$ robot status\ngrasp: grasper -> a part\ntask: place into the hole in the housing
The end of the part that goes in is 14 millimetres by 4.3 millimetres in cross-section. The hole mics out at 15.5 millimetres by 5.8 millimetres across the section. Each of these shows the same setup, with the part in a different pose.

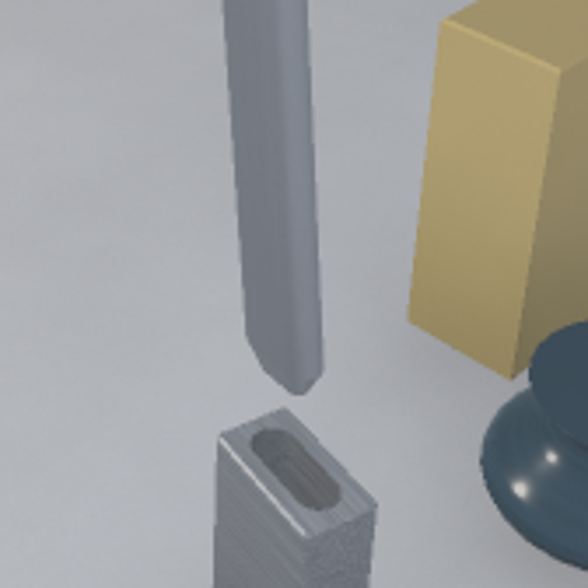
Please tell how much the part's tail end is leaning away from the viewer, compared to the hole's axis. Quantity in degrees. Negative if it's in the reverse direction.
6
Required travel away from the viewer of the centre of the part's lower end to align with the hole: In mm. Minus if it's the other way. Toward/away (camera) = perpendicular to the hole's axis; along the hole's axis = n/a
-7
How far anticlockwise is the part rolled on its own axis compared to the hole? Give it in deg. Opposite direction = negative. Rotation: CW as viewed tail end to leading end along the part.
0
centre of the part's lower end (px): (285, 378)

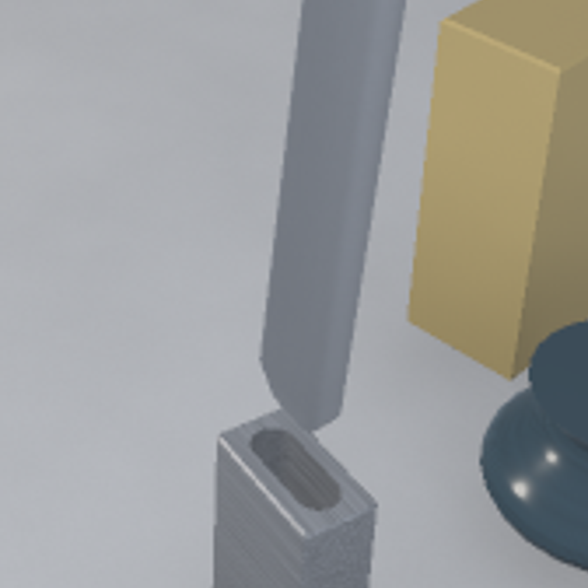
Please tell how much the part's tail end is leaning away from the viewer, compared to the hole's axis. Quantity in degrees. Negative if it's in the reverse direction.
1
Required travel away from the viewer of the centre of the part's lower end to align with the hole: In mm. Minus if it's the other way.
0
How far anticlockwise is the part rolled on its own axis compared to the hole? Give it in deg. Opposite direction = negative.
0
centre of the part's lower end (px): (296, 409)

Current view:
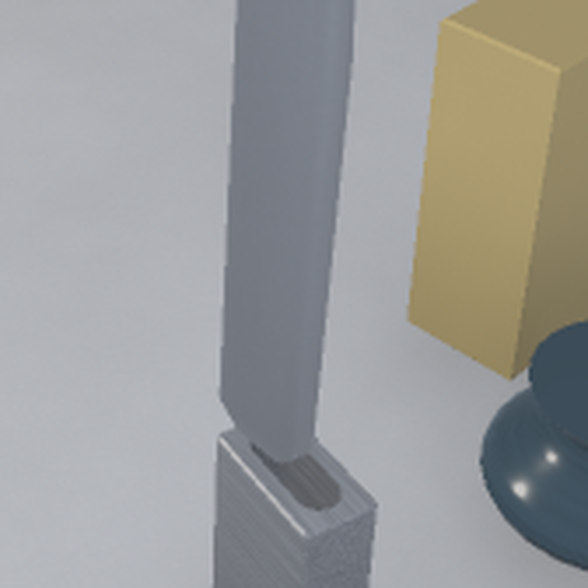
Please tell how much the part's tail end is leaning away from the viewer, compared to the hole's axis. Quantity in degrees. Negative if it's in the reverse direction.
-7
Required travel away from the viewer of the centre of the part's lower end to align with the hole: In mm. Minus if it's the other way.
3
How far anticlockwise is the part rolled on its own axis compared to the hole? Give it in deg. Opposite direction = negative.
12
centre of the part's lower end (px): (264, 440)

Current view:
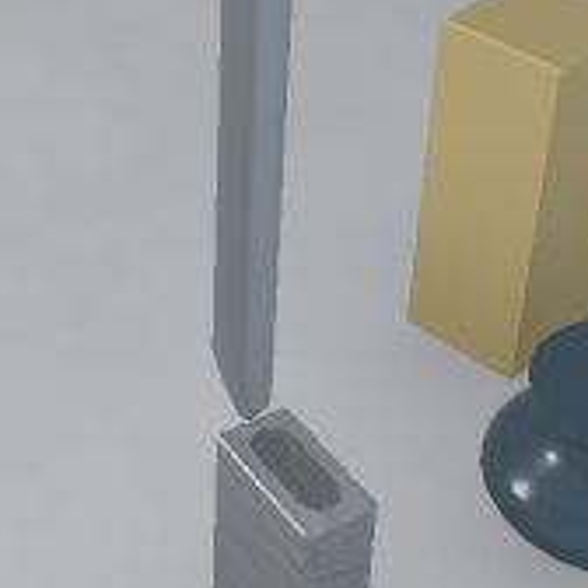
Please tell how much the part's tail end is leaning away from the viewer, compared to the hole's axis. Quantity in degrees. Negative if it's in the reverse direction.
0
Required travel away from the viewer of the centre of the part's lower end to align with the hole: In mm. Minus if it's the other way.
-9
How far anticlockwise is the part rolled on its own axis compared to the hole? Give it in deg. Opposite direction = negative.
-13
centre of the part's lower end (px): (240, 397)

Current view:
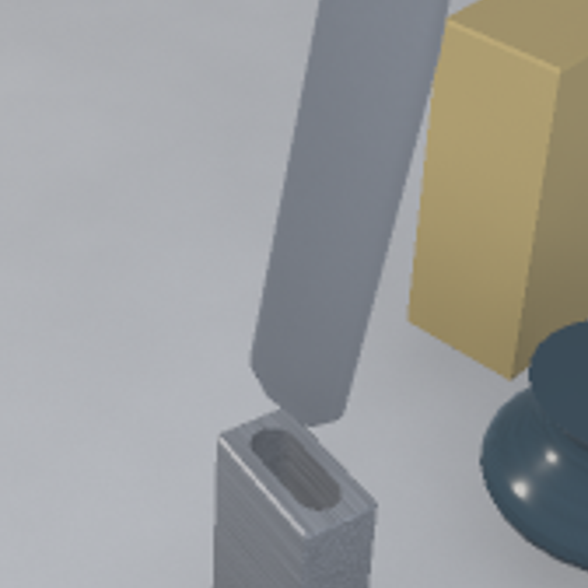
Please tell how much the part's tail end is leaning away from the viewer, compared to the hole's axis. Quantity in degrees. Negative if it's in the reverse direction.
-9
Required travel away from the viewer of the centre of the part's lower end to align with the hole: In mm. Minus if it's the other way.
-5
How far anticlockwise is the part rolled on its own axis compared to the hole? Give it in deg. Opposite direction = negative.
18
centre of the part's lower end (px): (292, 405)

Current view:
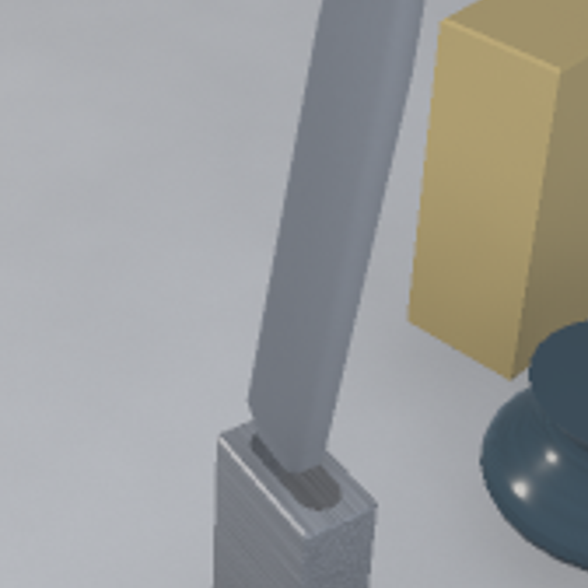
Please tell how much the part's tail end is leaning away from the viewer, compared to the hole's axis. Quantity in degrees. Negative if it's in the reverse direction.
-2
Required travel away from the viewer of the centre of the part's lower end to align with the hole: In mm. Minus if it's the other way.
-2
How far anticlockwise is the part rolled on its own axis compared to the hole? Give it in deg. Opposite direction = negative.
-1
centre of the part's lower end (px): (280, 450)

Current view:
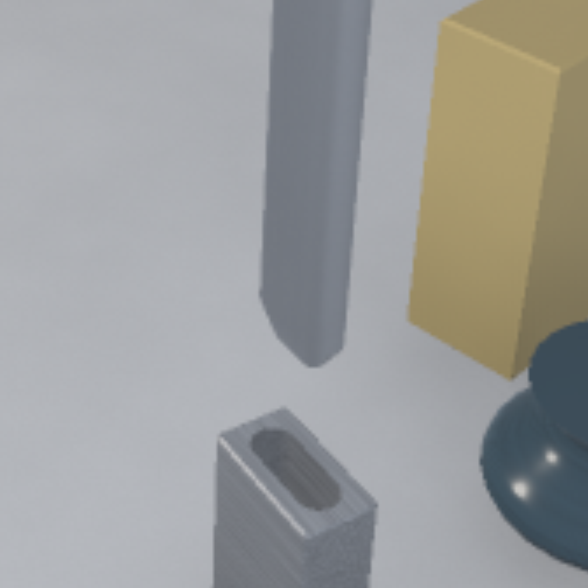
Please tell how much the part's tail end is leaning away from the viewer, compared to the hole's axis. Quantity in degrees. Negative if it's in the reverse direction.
0
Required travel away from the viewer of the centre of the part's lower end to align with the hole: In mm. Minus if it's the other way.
0
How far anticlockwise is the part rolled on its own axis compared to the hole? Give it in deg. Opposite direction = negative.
0
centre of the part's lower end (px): (299, 346)

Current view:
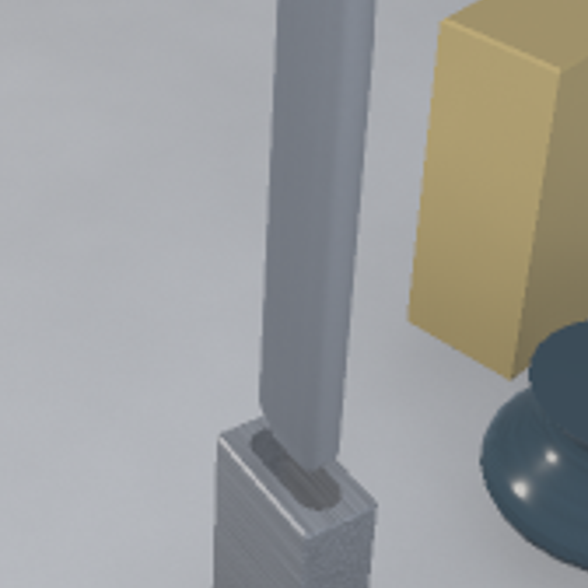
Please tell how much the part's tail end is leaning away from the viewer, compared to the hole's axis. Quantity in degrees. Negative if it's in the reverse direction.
0
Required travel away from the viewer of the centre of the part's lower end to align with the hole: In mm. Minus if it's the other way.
0
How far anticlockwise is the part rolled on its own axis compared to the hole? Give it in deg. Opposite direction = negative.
0
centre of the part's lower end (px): (296, 448)
